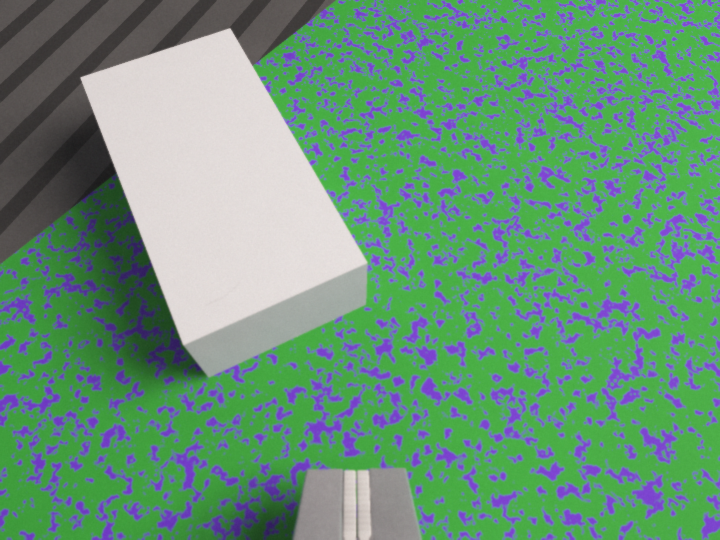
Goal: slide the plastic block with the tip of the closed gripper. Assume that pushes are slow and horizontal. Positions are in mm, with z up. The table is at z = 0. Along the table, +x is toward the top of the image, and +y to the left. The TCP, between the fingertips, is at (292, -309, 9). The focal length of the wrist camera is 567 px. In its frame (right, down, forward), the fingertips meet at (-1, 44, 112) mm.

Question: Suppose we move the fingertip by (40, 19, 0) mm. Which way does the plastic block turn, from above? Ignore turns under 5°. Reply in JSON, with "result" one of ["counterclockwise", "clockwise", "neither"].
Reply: {"result": "neither"}

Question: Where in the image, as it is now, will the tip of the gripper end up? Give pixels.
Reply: (273, 305)

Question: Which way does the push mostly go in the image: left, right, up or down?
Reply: up

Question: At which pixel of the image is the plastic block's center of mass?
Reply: (220, 188)

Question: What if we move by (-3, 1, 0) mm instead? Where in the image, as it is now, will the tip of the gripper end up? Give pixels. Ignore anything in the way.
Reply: (349, 509)
